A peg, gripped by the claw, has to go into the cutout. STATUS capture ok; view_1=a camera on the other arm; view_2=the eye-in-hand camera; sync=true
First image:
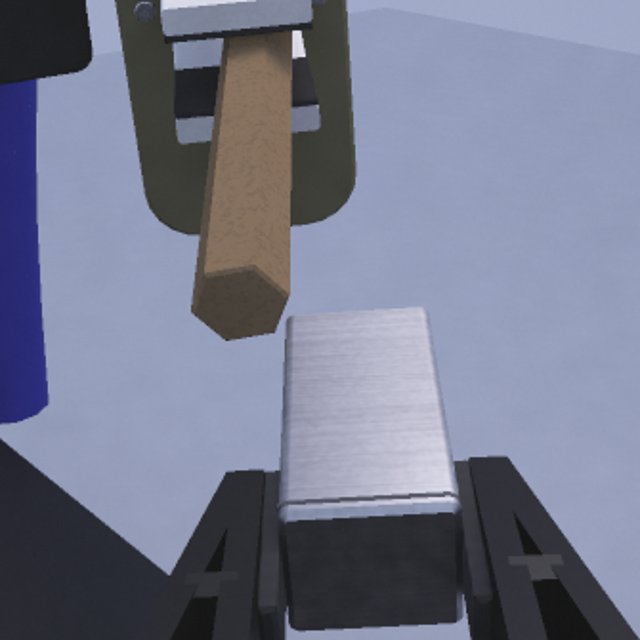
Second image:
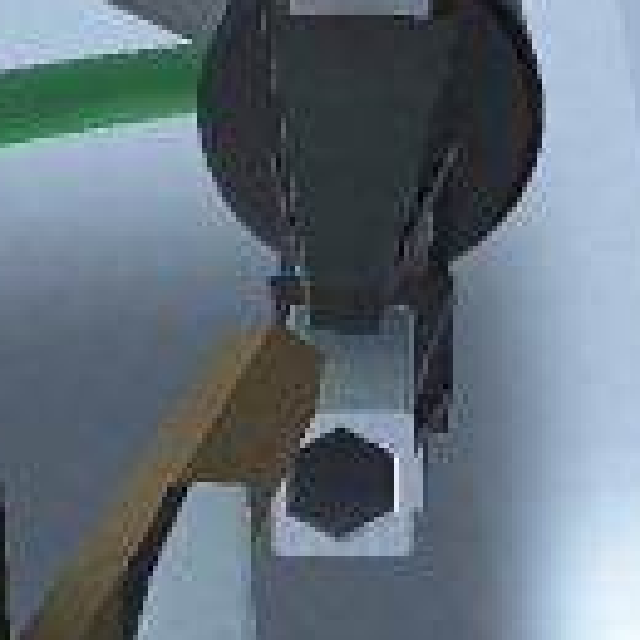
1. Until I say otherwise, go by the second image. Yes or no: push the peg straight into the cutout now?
No. Tilt the peg's tail end 8° right, pivoting on its tip. Turn it 8° counterclockwise, as seen from its tail end. Move the peg 9 mm right and 13 mm away from the camera. Then guide it straight in.
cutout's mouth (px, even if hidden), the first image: [359, 364]
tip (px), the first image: [239, 305]
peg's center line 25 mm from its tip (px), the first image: [247, 193]
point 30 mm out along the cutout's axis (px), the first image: [352, 248]
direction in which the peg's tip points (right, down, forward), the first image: [0.01, 0.56, -0.83]
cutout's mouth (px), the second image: [342, 484]
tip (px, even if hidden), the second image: [270, 372]
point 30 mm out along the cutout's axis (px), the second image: [330, 616]
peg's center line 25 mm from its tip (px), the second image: [214, 469]
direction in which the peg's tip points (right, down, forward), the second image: [0.09, -0.33, 0.94]
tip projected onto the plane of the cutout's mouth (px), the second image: [272, 361]
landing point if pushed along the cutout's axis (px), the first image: [238, 320]
